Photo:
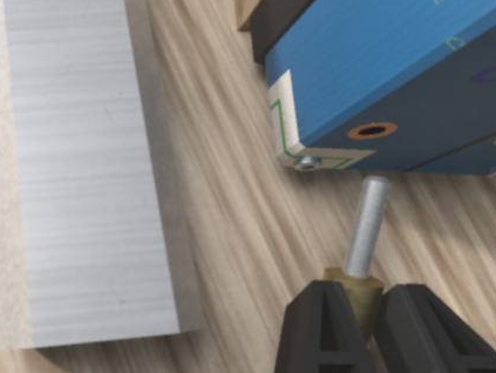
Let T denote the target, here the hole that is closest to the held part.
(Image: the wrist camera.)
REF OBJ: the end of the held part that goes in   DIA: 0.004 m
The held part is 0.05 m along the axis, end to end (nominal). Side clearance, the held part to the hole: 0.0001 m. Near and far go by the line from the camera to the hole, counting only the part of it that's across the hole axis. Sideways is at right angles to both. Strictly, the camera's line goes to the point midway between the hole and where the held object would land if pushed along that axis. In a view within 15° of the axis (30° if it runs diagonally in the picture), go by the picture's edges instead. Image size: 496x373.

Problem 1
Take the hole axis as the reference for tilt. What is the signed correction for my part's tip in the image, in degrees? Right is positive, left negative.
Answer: -20°
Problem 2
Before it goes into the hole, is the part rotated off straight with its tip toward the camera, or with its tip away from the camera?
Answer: It's rotated with its tip toward the camera.
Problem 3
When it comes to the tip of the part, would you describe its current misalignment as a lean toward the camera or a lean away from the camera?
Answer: Toward
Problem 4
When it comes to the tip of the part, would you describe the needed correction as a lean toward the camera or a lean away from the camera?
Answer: Away
